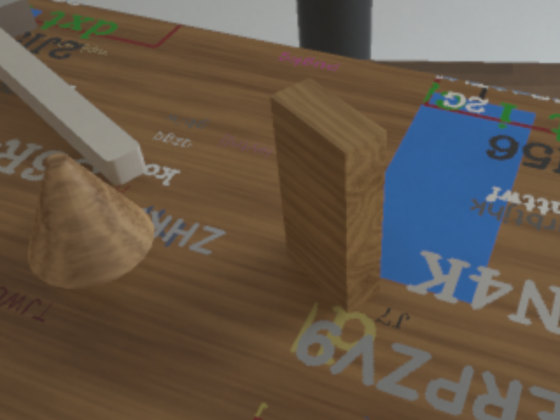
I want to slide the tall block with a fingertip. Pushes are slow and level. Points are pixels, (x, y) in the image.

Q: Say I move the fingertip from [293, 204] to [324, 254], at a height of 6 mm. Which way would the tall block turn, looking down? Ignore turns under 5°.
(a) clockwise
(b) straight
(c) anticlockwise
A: b
